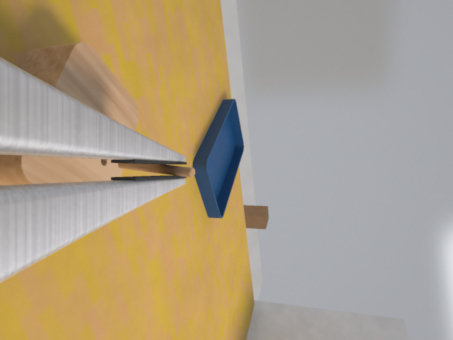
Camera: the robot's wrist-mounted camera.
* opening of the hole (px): (104, 161)
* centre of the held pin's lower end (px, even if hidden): (120, 164)
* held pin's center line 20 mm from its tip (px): (148, 167)
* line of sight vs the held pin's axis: 44°
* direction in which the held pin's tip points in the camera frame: [-0.89, -0.09, 0.45]
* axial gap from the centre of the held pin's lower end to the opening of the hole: 12.4 mm
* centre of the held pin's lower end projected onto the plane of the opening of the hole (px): (101, 164)
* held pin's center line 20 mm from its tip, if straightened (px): (153, 163)
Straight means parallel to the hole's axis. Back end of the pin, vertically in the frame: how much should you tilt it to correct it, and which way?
5°, up
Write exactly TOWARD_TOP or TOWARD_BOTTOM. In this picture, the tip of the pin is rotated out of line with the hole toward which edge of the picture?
TOWARD_TOP
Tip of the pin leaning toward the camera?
No
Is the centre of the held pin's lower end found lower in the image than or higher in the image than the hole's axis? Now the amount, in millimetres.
1.8 mm lower
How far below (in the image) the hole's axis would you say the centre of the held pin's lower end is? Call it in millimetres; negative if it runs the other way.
1.8
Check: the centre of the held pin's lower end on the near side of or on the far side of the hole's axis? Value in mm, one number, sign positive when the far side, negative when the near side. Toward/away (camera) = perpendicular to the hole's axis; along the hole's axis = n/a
-2.1
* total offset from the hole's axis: 2.8 mm
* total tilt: 11°
